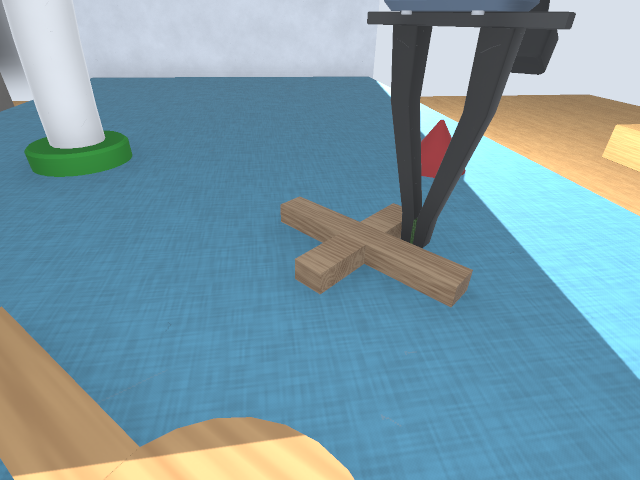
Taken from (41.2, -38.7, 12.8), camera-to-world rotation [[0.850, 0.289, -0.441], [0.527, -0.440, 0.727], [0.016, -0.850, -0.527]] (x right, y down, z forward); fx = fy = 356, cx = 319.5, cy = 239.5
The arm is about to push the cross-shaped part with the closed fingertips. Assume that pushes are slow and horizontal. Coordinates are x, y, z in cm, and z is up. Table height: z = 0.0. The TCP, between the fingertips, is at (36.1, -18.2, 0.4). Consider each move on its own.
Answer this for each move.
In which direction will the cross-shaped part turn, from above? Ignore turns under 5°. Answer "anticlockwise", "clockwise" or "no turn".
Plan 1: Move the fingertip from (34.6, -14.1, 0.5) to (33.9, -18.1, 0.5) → no turn
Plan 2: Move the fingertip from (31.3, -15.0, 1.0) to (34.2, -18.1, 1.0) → clockwise
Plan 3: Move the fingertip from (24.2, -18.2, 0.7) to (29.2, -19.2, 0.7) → no turn
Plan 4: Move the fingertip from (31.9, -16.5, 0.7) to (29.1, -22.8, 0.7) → anticlockwise
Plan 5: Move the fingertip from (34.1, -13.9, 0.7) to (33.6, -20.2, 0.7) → no turn
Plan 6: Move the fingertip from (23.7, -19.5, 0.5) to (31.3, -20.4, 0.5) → no turn
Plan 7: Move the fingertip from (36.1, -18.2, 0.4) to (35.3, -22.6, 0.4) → clockwise
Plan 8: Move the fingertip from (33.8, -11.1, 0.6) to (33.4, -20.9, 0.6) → no turn
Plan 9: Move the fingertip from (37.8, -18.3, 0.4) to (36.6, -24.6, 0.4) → clockwise
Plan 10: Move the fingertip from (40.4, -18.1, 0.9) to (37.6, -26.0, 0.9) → clockwise
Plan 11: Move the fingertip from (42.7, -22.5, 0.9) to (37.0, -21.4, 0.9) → no turn
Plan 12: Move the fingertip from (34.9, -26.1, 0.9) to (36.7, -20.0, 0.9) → anticlockwise
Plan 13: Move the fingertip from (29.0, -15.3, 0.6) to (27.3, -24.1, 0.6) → anticlockwise
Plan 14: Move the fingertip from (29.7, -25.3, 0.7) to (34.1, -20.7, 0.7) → anticlockwise
